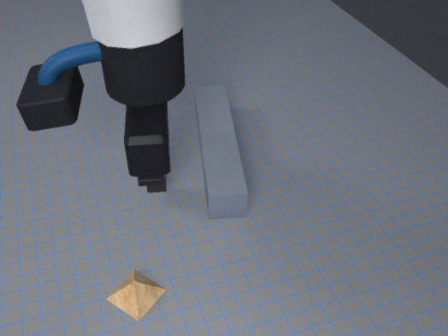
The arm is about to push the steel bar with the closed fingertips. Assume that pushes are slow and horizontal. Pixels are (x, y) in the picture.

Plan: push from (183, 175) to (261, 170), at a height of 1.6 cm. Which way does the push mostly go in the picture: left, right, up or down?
right

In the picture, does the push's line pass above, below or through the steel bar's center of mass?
Below it

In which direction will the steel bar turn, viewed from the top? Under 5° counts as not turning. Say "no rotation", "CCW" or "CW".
CCW
